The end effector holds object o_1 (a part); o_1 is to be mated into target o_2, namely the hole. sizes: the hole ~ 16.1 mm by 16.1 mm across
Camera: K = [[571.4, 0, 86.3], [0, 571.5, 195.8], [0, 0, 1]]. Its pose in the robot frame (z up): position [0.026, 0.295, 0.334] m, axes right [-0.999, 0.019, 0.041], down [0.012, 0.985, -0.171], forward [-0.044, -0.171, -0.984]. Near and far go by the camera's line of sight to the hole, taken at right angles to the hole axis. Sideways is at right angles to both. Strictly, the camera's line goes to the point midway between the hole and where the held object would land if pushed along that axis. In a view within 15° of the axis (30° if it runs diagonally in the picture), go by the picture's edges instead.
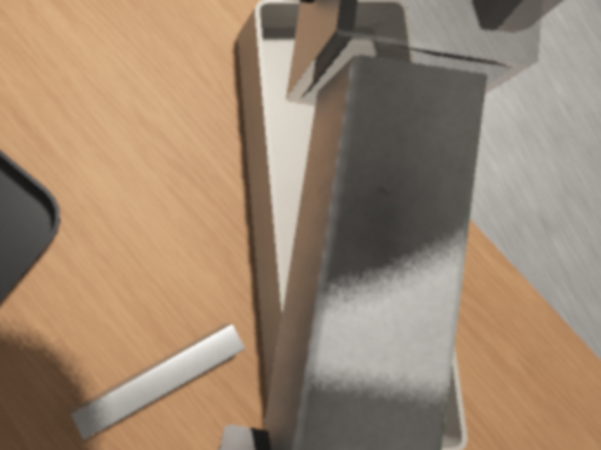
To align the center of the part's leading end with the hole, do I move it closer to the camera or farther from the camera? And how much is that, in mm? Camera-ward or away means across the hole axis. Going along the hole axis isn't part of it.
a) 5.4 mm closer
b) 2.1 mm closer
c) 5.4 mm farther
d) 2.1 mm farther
d

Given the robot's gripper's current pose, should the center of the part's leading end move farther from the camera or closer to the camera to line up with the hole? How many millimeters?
2.1 mm farther

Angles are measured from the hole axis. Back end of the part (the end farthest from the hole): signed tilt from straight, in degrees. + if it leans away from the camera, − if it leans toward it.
4°

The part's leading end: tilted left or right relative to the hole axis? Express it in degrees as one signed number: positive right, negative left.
1

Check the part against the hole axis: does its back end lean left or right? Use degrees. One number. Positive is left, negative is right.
1

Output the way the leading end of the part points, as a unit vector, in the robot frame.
[-0.22, -0.97, 0.06]

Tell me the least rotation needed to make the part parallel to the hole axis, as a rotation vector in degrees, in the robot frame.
[4, -1, -1]

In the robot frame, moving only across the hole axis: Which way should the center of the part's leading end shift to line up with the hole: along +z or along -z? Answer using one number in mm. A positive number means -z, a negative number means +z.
2.0

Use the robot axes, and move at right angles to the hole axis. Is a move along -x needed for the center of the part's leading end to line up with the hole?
yes

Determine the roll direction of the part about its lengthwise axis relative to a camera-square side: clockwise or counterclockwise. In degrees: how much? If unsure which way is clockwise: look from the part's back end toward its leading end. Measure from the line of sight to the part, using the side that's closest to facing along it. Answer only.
20 deg clockwise

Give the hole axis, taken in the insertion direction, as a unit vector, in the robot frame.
[-0.23, -0.97, -0.01]
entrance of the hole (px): (391, 86)
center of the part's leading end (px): (393, 85)
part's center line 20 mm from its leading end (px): (371, 240)
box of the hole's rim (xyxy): [309, 48, 495, 118]
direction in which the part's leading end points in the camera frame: [0.20, -0.97, 0.12]

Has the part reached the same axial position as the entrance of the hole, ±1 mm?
yes
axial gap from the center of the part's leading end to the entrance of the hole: 0.9 mm
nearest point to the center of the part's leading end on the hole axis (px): (390, 92)
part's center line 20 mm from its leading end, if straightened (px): (375, 239)
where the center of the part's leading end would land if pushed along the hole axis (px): (394, 79)
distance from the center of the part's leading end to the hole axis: 2.2 mm
